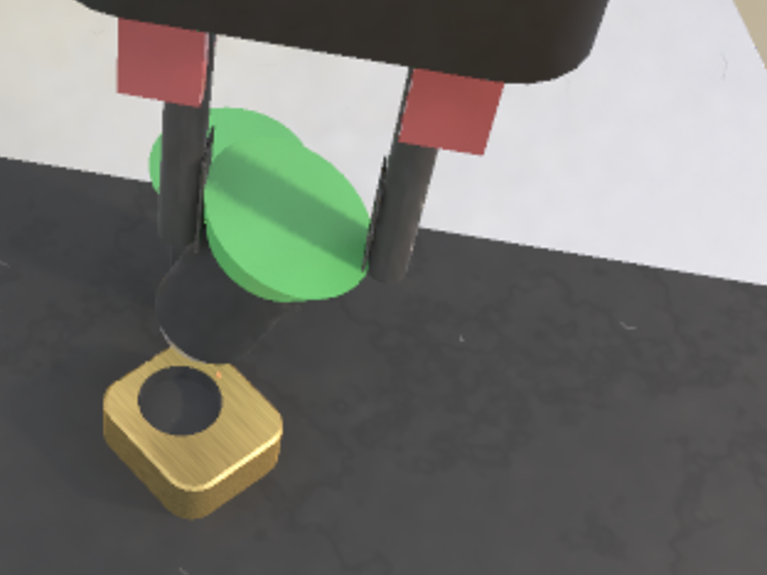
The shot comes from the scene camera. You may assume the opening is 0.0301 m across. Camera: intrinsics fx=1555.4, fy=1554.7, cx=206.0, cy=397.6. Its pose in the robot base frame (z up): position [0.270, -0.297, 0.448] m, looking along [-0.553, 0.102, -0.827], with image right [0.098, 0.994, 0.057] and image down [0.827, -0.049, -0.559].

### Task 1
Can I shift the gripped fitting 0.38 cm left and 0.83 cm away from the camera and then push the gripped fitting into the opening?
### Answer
Not yet. That move goes the wrong way. Tilt the gripped fitting's tail end 21 degrees left and 3 degrees away from the camera, pivoting on its tip. Move the gripped fitting 0.38 cm left and 0.83 cm towards the camera. Then slide it straight in.

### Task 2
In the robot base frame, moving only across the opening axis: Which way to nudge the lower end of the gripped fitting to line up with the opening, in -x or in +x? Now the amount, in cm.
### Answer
+x, 0.76 cm

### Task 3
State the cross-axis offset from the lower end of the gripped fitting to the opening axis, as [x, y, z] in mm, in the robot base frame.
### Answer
[7.6, -5.1, 0.0]

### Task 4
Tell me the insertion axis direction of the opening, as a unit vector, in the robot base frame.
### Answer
[0.00, 0.00, -1.00]

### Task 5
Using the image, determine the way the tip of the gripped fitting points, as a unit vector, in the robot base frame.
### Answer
[-0.11, -0.35, -0.93]
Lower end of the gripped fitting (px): [197, 326]
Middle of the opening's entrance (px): [180, 400]
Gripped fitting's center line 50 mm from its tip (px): [262, 249]
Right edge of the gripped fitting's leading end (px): [234, 337]
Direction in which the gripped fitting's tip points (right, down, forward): [-0.41, 0.44, 0.80]
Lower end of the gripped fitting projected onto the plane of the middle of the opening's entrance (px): [192, 382]
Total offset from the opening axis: 0.91 cm
